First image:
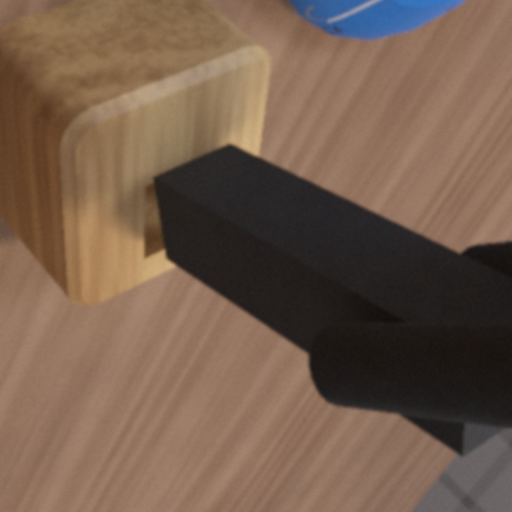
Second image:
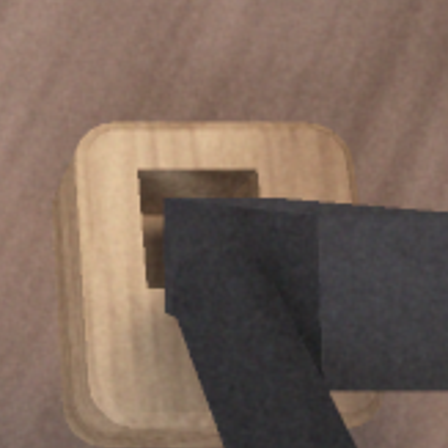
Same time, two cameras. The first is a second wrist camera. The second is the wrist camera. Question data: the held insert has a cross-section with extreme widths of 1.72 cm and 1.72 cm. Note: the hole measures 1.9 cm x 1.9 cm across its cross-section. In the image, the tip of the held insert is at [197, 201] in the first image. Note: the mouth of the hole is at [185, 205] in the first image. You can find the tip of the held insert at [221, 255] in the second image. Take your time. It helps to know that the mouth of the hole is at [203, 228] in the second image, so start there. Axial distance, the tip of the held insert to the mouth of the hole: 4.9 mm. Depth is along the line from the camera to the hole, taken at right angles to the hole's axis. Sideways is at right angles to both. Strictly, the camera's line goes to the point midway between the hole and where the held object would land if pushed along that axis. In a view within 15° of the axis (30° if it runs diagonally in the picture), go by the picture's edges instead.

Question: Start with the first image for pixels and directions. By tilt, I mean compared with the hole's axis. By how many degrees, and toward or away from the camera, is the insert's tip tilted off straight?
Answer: 14 degrees, away from the camera.
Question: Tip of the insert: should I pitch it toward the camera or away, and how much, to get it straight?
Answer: Toward, 14°
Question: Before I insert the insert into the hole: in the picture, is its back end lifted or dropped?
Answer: Lifted
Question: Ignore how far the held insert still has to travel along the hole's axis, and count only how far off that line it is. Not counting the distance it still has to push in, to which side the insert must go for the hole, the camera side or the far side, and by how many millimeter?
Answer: To the far side, 5.1 mm.
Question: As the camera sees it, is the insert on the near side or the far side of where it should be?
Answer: the near side
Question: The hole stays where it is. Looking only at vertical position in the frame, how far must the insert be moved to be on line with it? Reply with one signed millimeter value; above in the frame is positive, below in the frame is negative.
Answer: -2.1 mm
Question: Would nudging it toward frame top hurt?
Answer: Yes
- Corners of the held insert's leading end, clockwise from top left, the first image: [152, 176], [230, 142], [238, 224], [166, 259]
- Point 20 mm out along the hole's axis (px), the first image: [249, 269]
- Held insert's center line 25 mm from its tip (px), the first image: [285, 251]
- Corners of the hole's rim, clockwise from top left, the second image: [137, 169], [257, 169], [270, 288], [146, 288]
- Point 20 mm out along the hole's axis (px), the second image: [235, 192]
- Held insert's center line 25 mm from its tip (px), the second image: [269, 267]
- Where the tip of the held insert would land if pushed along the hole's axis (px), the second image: [213, 262]
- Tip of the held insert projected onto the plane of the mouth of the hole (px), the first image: [182, 186]
